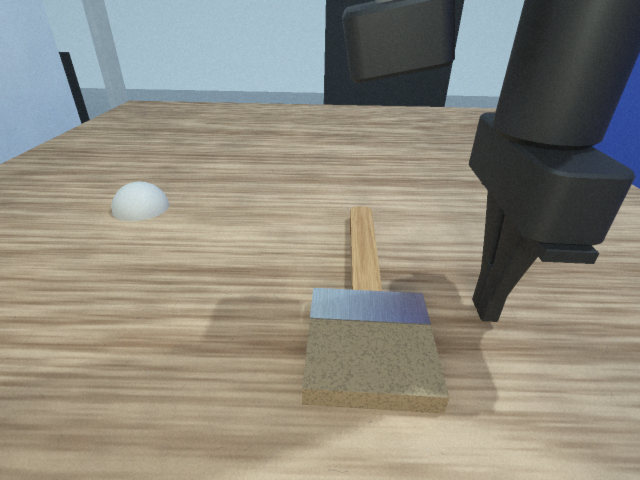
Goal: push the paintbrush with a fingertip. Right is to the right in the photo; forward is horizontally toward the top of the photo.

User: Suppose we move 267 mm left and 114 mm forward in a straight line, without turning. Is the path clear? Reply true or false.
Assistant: false
